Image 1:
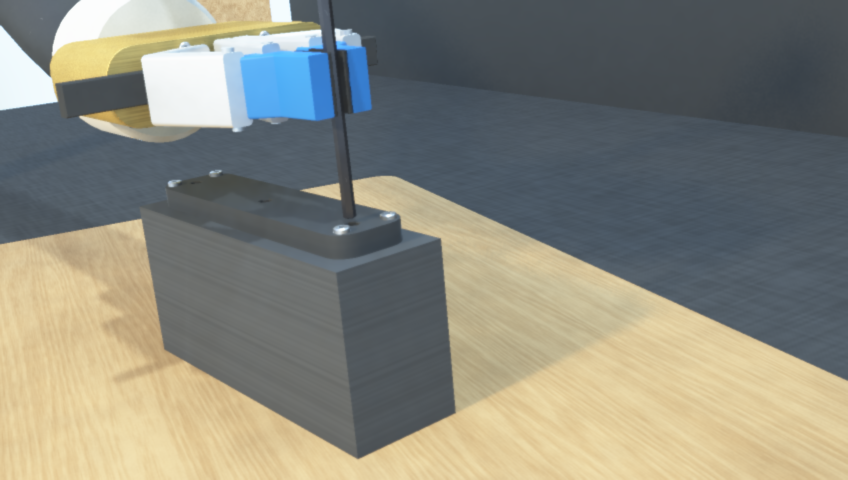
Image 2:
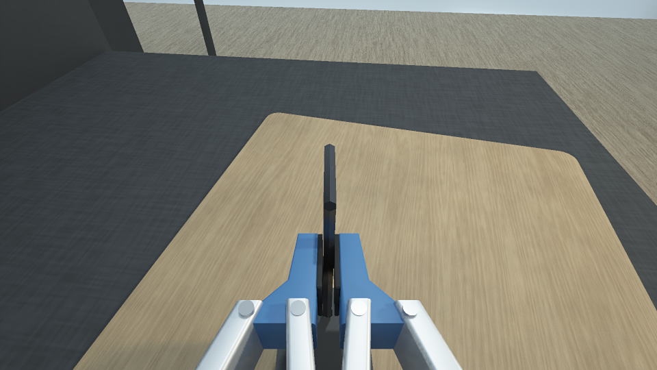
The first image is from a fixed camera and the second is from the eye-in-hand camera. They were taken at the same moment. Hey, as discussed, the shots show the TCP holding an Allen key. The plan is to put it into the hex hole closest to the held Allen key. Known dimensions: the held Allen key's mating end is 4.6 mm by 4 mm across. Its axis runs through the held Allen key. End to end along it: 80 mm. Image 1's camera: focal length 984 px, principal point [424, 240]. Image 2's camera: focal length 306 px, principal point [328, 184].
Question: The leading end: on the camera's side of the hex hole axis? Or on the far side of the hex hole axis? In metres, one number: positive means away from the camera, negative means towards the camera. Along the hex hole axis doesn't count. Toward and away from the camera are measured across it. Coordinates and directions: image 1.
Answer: 0.001

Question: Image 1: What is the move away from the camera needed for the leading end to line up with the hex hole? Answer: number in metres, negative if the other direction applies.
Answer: -0.001

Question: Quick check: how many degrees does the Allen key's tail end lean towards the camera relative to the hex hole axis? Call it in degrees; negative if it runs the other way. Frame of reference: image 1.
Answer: 0.9

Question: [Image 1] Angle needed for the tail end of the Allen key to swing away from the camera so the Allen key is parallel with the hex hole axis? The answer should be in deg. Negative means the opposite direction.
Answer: 0.9
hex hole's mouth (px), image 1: [352, 223]
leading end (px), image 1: [349, 217]
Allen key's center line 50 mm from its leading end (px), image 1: [332, 72]
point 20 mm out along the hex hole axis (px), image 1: [346, 167]
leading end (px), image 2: [327, 313]
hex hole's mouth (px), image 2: [327, 312]
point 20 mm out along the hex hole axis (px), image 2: [327, 293]
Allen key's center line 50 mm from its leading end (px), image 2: [328, 253]
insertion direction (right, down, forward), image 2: [0.00, 0.73, 0.69]
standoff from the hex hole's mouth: 0.002 m
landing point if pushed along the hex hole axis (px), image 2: [327, 315]
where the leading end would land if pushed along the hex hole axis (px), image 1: [350, 223]
